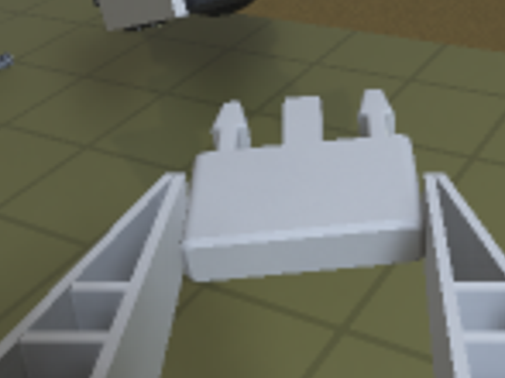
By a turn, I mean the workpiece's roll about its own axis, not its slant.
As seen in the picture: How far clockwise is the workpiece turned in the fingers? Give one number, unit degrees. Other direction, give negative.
-4.2
